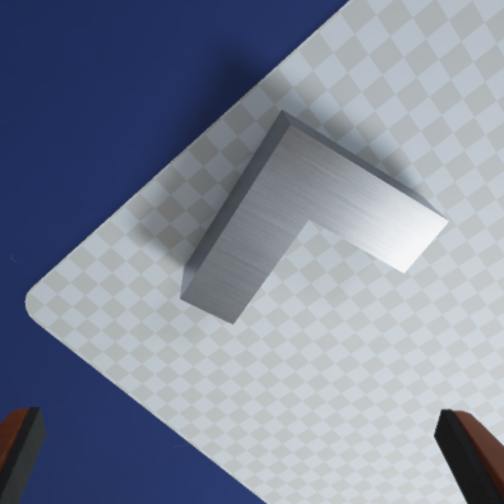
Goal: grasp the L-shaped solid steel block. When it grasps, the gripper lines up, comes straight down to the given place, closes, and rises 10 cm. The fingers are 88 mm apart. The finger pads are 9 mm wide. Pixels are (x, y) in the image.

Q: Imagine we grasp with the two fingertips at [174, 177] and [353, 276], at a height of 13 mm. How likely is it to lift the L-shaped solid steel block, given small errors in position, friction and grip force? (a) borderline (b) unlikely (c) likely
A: c
